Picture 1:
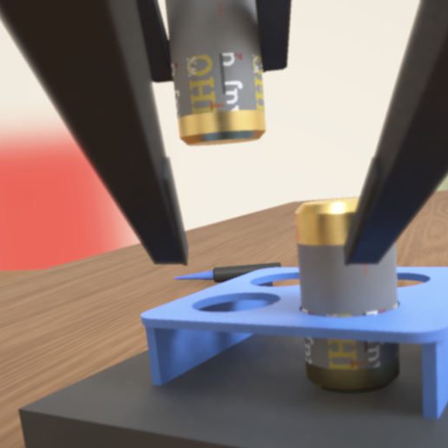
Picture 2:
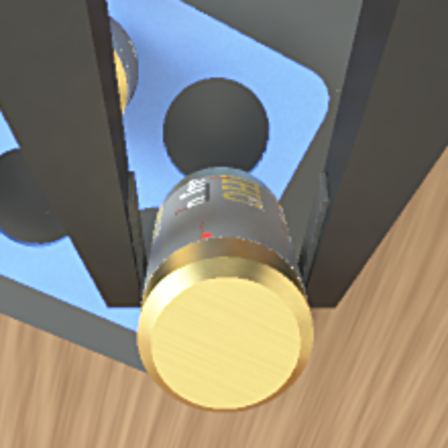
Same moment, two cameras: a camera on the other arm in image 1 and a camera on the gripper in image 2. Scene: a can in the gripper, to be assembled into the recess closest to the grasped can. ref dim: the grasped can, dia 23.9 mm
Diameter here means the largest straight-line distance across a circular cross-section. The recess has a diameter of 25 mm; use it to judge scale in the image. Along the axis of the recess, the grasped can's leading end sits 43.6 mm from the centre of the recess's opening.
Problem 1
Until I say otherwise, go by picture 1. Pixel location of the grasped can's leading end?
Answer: (223, 142)
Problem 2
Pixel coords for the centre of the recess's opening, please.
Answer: (236, 301)
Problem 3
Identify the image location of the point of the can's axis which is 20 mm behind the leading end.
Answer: (216, 65)
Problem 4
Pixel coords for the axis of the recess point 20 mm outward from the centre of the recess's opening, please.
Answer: (229, 230)
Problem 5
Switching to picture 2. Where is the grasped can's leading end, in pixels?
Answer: (219, 228)
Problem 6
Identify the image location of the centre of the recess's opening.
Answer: (216, 134)
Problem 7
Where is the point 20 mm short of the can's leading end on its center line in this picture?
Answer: (222, 270)
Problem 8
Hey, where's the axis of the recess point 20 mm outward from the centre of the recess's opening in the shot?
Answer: (217, 156)
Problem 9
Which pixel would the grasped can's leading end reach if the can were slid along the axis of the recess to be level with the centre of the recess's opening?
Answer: (216, 164)
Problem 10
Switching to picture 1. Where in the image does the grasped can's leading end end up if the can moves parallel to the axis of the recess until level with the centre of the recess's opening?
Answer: (238, 296)
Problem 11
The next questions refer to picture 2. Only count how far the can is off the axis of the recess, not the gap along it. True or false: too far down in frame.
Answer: True
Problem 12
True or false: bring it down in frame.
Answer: False
